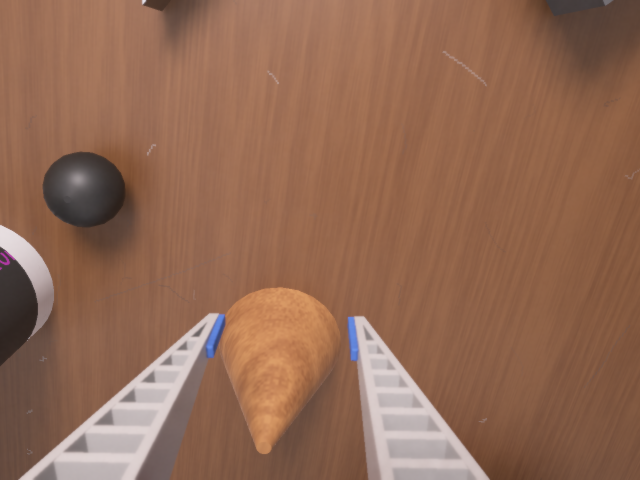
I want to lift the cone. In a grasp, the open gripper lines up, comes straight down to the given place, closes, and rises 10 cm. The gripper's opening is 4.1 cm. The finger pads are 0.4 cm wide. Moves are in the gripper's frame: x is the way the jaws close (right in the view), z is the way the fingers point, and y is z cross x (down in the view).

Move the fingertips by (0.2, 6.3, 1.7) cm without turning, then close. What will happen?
A finger catches its edge, and pushes it aside.

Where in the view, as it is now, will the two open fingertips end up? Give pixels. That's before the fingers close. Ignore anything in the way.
(244, 436) and (344, 438)

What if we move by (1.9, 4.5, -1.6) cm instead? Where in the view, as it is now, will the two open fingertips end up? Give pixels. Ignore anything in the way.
(279, 460) and (401, 463)

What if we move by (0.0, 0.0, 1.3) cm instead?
(232, 301) and (345, 303)
